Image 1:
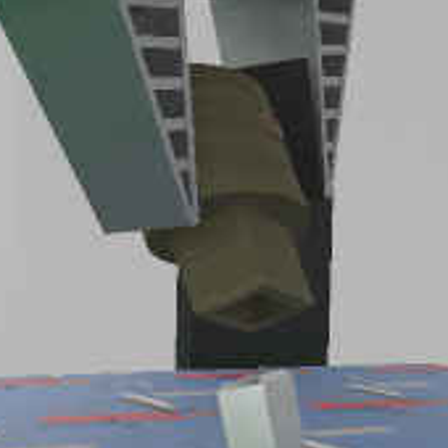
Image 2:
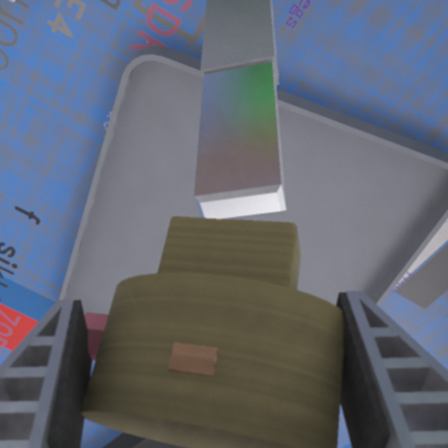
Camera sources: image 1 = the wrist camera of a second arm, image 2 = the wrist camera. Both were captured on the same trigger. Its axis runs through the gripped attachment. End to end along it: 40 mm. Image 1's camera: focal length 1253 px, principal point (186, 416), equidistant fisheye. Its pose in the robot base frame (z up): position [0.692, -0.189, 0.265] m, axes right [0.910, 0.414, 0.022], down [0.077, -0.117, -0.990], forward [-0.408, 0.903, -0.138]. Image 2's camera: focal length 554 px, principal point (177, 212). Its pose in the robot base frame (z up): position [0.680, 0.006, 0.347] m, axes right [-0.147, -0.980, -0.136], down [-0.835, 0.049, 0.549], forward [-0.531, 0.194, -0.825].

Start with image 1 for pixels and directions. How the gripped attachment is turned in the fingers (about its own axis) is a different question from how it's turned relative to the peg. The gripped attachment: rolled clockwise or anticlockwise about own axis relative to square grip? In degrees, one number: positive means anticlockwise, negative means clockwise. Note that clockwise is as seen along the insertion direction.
+12
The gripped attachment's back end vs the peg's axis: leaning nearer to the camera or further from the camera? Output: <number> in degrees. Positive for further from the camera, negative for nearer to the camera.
+14
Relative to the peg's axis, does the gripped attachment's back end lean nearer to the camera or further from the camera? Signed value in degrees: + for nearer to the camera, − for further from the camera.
-14
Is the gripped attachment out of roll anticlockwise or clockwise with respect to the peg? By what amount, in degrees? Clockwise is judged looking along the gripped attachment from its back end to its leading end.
clockwise, 2°
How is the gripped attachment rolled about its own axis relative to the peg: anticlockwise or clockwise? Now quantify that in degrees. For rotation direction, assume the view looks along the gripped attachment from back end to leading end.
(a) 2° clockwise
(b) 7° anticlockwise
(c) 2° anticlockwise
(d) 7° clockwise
a
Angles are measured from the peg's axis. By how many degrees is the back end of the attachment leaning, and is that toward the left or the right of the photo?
7°, toward the left.
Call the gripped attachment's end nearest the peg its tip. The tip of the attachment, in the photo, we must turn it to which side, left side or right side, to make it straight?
left
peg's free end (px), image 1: (254, 375)
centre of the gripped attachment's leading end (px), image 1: (257, 310)
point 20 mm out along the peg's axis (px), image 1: (232, 264)
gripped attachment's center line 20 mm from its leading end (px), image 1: (222, 208)
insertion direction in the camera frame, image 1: [0.20, 0.98, 0.06]
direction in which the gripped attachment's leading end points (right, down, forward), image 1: [0.30, 0.94, -0.18]
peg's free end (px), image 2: (240, 206)
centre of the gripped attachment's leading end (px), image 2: (236, 236)
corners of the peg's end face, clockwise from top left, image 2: (199, 202), (276, 192), (280, 210), (205, 220)
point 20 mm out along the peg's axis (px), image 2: (240, 278)
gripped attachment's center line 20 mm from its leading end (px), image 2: (220, 327)
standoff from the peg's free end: 11.1 mm
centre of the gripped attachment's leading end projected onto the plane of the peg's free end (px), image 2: (236, 198)
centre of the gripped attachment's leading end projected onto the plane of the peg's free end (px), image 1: (270, 372)
